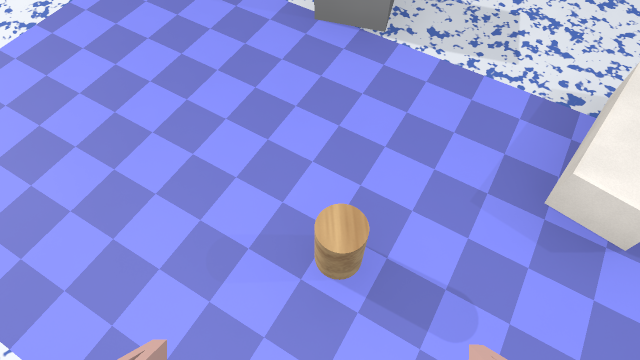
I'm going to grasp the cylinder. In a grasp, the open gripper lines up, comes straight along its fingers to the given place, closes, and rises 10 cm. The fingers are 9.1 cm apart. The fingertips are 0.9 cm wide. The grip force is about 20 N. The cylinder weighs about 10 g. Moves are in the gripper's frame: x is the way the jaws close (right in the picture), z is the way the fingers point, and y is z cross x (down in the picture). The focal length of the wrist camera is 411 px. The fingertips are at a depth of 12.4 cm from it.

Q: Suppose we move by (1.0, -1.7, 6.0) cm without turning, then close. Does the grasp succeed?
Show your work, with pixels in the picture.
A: Open fingertips: (239, 254) and (443, 258)
Their height above the table: 3.1 cm
Way in: clear.
The fingers overlap it by 0.4 cm from their tips.
They meet a corner or a slope.
That's too steep for friction to hold.
Answer: No.
